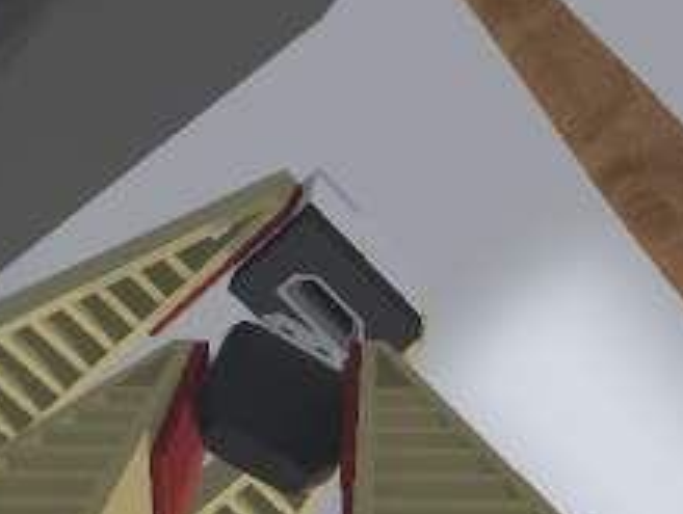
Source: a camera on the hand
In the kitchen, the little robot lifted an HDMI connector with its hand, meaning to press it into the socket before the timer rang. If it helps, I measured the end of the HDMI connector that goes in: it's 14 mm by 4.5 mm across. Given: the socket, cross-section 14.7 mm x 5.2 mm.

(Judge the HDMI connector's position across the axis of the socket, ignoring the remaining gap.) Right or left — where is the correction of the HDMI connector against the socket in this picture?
Right
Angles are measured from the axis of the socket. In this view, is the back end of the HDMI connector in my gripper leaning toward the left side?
Yes
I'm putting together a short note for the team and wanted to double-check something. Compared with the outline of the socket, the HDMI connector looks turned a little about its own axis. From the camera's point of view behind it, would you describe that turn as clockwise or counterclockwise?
Counterclockwise
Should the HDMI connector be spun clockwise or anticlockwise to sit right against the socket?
clockwise
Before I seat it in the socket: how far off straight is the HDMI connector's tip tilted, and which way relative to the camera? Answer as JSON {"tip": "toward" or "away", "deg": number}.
{"tip": "toward", "deg": 6}
